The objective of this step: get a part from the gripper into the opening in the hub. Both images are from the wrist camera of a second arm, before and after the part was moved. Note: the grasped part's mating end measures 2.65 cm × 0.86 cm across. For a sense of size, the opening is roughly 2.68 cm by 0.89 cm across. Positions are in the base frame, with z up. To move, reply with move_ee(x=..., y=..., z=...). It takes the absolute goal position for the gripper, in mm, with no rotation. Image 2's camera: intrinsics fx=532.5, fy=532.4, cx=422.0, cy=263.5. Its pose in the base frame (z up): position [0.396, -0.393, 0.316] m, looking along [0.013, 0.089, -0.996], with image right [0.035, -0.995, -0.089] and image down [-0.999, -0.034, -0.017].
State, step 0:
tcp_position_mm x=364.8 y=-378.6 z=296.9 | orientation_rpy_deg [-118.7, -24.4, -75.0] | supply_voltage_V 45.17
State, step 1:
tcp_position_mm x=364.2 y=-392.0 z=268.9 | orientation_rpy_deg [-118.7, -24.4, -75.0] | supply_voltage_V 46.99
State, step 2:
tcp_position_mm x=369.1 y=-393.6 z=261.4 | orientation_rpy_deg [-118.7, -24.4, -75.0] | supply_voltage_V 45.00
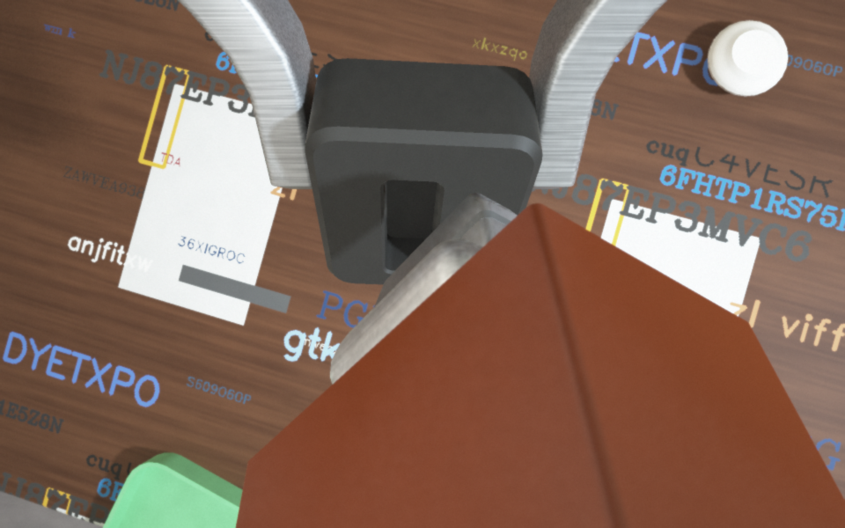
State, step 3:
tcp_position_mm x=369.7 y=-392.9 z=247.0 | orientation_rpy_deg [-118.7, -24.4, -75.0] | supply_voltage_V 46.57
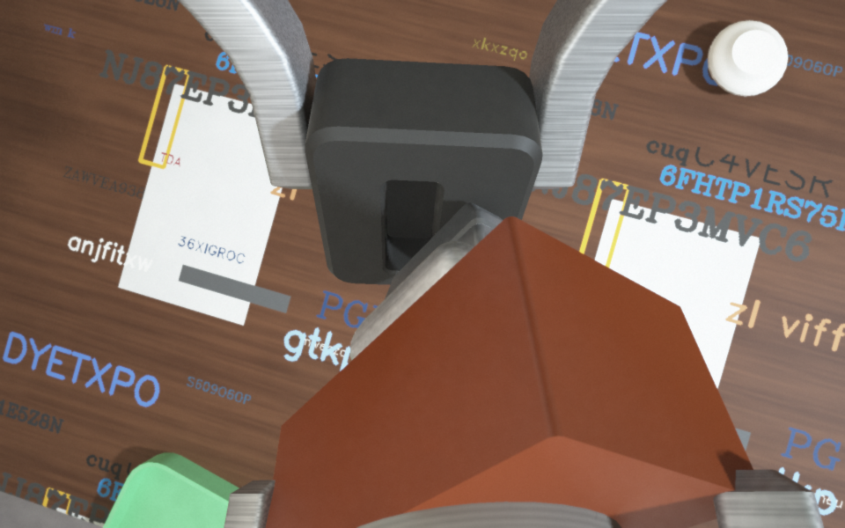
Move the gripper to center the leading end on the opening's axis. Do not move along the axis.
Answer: move_ee(x=369.9, y=-387.1, z=248.0)
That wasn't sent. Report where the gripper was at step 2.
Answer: x=369.1 y=-393.6 z=261.4
